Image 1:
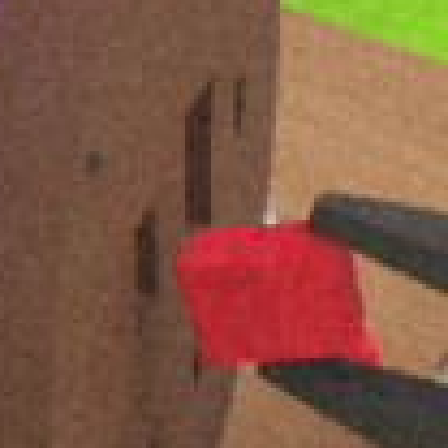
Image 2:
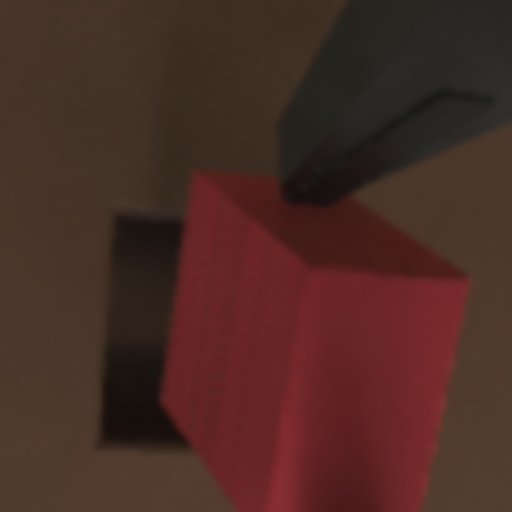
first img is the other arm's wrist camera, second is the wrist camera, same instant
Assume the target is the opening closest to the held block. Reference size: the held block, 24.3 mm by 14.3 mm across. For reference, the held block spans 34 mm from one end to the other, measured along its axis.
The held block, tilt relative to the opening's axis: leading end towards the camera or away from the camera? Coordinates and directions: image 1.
Away
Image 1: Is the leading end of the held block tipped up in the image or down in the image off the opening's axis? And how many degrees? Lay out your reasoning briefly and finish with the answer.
Leading end at (195, 299)
30 mm back along its center line: (333, 286)
If it were straight, that would be at (335, 321)
The difference has a component of 34.3 px up in the image
At about 4.86 px/mm, that's 34.3 / 4.86 = 7.1 mm
Its tail end leans asin(7.1 / 30) = 14° that way, so its leading end points down in the image
So: 14° down
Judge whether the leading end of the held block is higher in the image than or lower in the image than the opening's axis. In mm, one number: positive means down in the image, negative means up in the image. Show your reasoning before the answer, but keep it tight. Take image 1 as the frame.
Leading end at (195, 299), opening at (147, 265)
Gap along the axis ≈ 11.3 mm
Pushed straight in, it lands at (143, 291)
Its miss has a component of 26.8 px down in the image
Scale that way ≈ 4.71 px/mm
Offset = 26.8 / 4.71 = 5.7 mm
So: 5.7
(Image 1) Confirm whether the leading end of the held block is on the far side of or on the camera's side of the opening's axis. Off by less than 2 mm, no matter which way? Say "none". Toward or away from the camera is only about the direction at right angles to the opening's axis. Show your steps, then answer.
Image 1: leading end at (195, 299), opening at (147, 265)
Image 2: leading end at (242, 291), opening at (176, 331)
Let g be the gap along the axis, d the offset away from image 1's camera, and s the offset downward in image 1
s ≈ 5.7 mm
In image 1 it looks 11.0 mm out along the axis: 0.97 g + 0.25 d = 11.0
In image 2 it looks 6.0 mm out along the axis: 0.31 g - 0.83 d + 0.46 s = 6.0
Solving: g = 11.3 mm, d = 0.2 mm
So: none
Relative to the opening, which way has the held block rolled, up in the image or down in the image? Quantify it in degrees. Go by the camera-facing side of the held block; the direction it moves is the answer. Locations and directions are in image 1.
1° down
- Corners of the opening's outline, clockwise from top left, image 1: (157, 196), (158, 294), (138, 332), (135, 231)
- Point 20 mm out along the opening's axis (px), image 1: (239, 279)
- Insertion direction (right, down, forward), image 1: [-0.98, -0.15, 0.14]
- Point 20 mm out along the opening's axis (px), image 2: (240, 341)
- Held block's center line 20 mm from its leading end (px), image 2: (308, 357)
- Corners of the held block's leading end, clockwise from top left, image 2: (191, 167), (328, 180), (289, 404), (159, 400)
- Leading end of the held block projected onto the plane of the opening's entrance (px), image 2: (206, 289)
